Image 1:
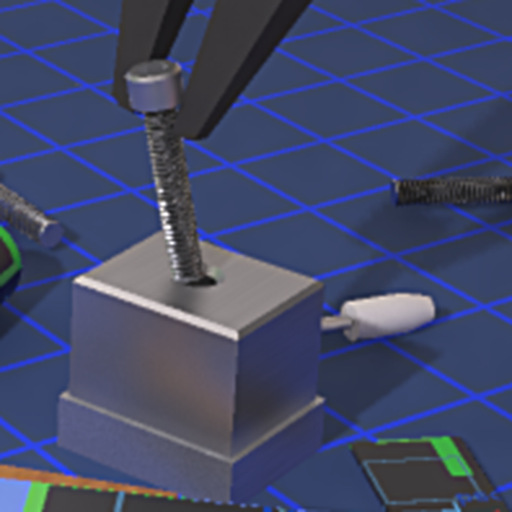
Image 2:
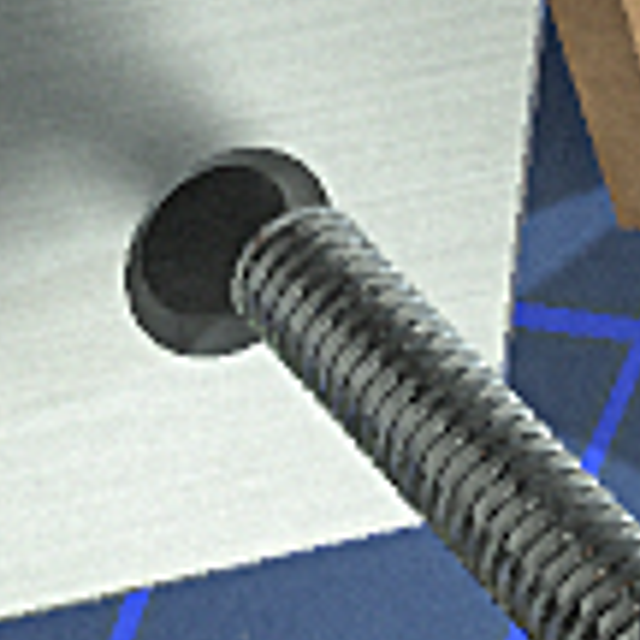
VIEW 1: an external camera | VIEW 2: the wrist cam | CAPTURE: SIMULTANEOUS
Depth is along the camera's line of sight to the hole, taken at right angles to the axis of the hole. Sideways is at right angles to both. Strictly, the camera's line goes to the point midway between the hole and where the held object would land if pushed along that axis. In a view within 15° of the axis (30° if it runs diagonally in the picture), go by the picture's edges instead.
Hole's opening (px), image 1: (198, 275)
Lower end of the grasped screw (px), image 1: (188, 275)
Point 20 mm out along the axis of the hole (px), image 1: (203, 195)
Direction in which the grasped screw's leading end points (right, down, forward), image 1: [0.20, 0.91, 0.36]
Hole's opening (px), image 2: (229, 254)
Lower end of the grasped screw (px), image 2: (290, 262)
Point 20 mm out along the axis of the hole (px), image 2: (406, 421)
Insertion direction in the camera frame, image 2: [-0.34, -0.52, 0.79]
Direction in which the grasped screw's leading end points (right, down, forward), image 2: [-0.42, -0.64, 0.64]
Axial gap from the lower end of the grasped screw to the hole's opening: 0.9 mm
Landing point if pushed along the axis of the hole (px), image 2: (282, 255)
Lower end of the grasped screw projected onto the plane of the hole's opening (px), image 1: (187, 279)
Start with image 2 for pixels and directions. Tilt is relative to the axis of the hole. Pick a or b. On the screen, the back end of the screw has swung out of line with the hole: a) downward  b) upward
a
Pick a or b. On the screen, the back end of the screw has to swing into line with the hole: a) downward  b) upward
b
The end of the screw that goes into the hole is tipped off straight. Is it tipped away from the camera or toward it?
toward
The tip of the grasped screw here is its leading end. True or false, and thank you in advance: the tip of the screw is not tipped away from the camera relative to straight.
True
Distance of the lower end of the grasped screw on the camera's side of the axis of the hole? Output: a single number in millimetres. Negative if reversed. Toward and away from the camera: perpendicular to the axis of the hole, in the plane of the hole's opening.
-2.7
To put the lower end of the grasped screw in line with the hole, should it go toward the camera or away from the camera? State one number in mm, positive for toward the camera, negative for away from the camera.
+2.7
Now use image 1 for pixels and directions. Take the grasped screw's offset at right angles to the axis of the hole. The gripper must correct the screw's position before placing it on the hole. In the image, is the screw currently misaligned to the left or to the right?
To the left
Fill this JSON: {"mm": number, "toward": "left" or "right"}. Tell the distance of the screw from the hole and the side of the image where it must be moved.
{"mm": 2.3, "toward": "right"}
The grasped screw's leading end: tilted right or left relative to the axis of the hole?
Right
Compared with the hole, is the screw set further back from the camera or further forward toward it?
Further forward
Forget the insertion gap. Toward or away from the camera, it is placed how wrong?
Too much toward the camera
